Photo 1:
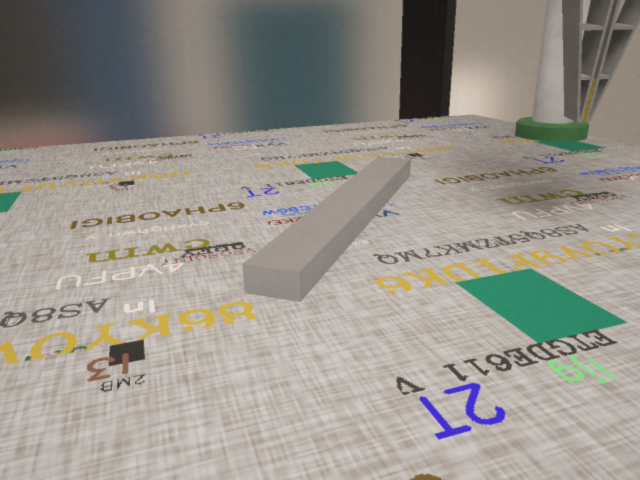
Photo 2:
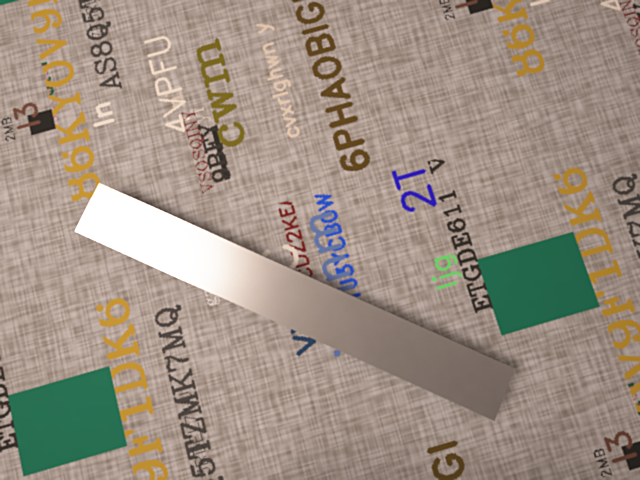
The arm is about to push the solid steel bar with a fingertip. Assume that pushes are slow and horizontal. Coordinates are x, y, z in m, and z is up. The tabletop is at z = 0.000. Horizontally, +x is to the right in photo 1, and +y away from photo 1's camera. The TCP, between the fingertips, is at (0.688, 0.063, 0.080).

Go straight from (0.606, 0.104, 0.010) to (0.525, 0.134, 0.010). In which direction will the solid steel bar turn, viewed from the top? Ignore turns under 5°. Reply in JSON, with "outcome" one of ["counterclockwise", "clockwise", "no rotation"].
{"outcome": "clockwise"}
